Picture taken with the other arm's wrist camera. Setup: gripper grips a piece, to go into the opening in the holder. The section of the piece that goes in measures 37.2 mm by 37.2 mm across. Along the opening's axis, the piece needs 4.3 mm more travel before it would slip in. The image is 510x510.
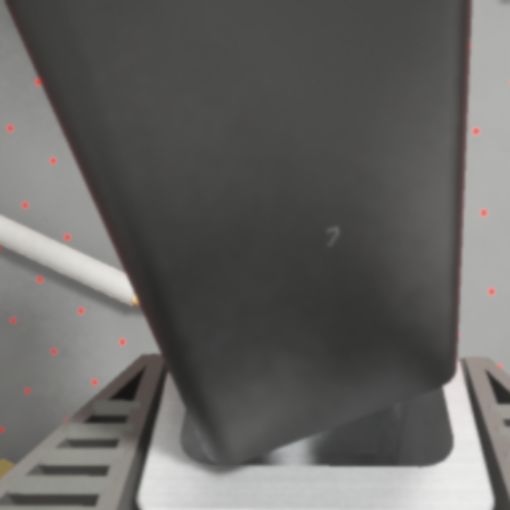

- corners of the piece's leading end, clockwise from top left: [172, 319], [359, 257], [457, 379], [218, 470]
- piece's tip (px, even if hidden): [300, 346]
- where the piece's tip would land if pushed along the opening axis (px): [300, 366]
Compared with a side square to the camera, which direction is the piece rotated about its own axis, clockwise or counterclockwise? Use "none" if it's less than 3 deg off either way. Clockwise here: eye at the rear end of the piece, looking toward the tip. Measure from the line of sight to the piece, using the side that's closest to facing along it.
counterclockwise
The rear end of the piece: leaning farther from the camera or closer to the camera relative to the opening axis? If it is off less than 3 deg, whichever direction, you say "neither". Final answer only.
neither
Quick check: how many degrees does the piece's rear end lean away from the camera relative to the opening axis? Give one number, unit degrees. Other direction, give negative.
-1
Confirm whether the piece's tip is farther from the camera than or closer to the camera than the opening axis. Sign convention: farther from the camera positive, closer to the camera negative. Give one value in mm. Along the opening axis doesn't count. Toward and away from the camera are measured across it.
0.2
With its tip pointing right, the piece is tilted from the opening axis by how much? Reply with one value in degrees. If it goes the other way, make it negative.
9
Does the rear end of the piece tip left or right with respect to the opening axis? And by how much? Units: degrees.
left, 9 deg
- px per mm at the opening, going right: 6.2
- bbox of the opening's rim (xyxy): [174, 293, 460, 467]
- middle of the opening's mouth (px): [317, 367]
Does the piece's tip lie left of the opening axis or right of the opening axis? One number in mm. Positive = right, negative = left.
-2.7
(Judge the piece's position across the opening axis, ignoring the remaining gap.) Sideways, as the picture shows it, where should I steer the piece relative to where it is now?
Further right
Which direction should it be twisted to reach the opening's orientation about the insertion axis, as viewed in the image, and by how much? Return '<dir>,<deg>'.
clockwise,20
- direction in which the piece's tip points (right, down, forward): [0.15, 0.69, 0.71]
